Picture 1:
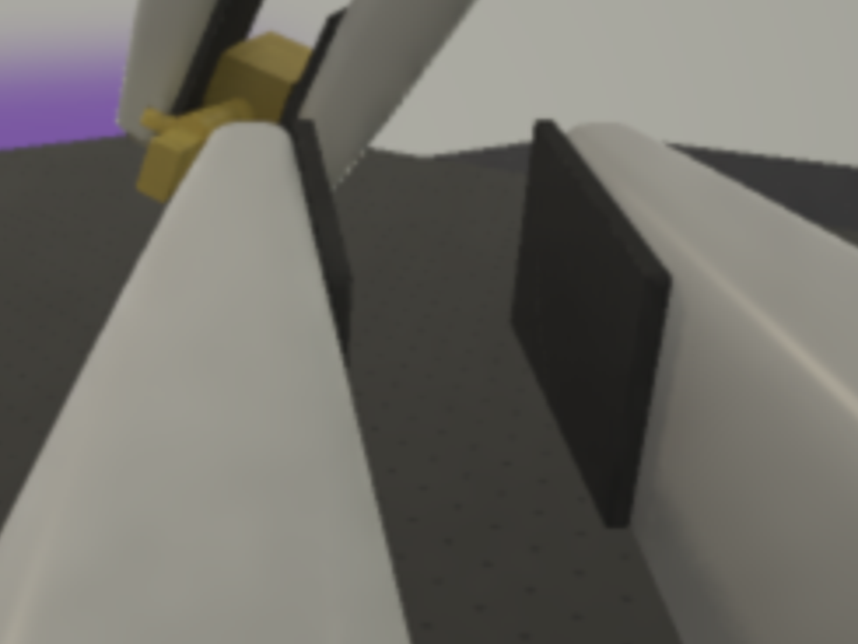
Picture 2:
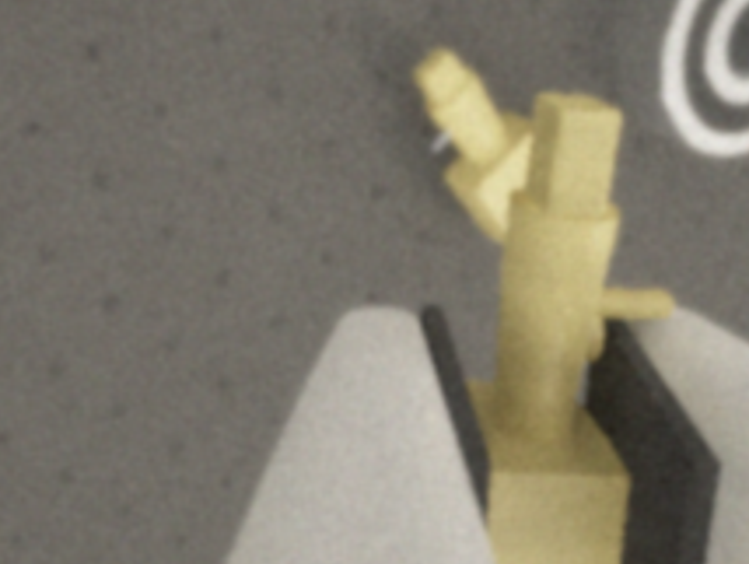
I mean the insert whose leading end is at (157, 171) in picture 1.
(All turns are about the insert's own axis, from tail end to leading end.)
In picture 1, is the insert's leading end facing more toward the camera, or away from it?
Toward

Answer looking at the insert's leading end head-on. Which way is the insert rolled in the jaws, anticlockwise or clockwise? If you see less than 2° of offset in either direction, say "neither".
Anticlockwise

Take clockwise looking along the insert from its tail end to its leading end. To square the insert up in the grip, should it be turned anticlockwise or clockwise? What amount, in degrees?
5° anticlockwise
